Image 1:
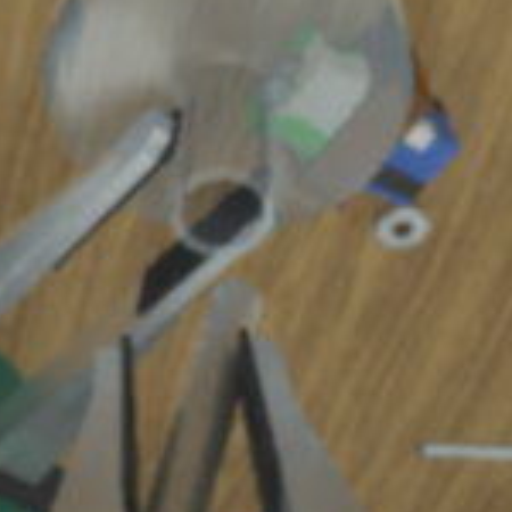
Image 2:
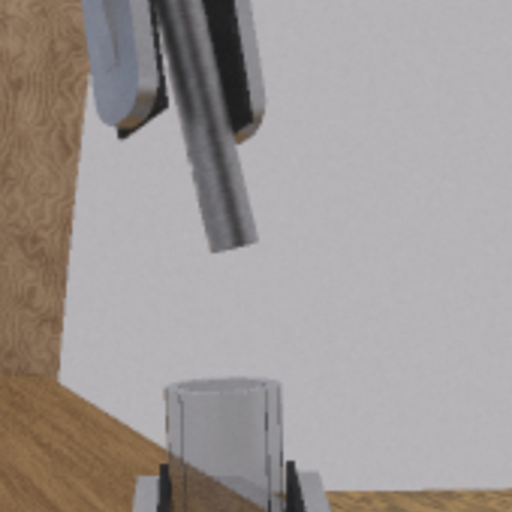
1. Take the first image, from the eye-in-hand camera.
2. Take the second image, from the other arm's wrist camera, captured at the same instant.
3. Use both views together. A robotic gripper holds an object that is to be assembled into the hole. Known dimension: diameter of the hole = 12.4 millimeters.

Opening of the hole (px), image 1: (222, 213)
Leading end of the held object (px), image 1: (236, 302)
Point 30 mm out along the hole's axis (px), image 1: (217, 349)
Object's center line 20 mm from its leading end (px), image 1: (214, 381)
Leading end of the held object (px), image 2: (235, 247)
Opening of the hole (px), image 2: (222, 385)
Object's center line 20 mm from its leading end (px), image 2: (202, 111)
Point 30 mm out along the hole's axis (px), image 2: (216, 172)
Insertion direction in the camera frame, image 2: [0.02, 0.99, 0.14]
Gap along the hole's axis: 19.4 mm
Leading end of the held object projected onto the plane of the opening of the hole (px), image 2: (239, 383)
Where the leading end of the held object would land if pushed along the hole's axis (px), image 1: (238, 218)

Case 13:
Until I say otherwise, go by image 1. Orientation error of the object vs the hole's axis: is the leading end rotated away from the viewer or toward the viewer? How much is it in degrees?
10 degrees away

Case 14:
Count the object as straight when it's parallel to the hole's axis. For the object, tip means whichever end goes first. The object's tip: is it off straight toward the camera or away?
Away, by 10°.

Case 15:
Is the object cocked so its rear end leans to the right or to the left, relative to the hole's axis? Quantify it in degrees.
8 degrees left

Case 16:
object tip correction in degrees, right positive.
-8

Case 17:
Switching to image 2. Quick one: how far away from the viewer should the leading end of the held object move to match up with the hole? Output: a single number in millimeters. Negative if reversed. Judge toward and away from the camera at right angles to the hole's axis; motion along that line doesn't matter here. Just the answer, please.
-0.8

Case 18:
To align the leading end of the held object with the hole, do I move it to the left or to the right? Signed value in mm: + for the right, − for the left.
-2.4

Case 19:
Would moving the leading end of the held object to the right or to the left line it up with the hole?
Left
